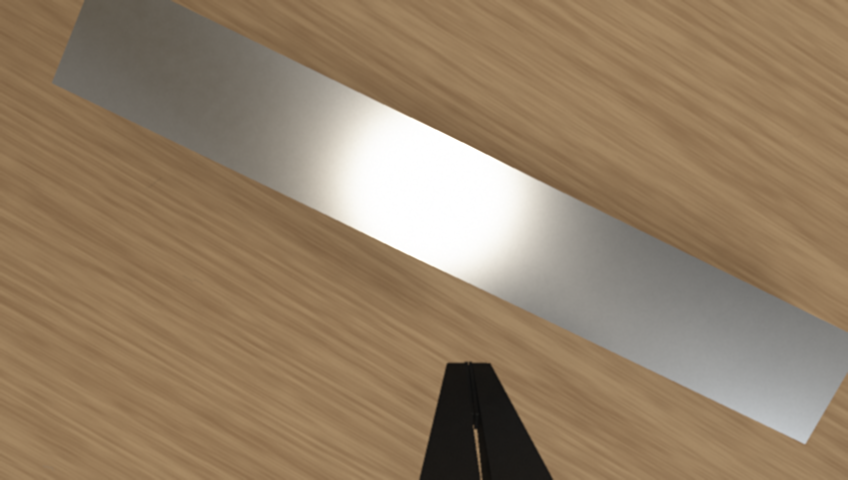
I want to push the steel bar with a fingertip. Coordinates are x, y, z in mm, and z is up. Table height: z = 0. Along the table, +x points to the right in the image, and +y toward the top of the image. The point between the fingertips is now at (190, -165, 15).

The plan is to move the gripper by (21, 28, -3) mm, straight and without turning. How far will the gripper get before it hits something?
About 16 mm

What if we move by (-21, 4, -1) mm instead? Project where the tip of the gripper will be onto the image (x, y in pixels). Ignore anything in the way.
(382, 350)

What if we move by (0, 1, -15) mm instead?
(463, 343)

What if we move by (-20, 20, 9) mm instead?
(380, 294)
